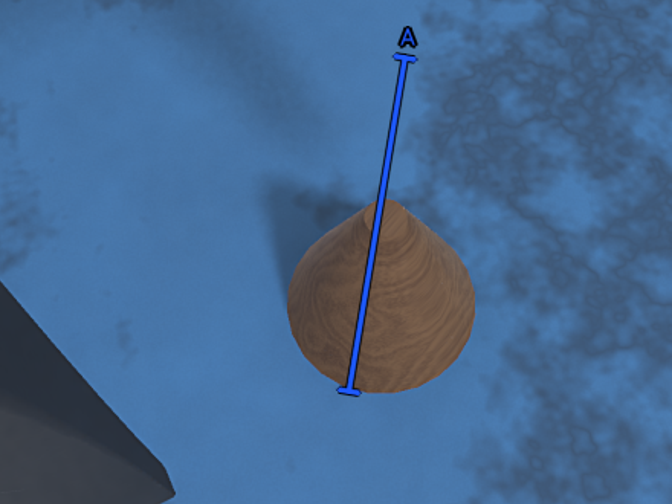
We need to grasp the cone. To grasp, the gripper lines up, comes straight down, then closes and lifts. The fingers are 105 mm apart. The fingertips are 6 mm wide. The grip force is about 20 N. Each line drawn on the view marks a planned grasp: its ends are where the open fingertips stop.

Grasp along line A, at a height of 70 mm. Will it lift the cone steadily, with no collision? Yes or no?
No
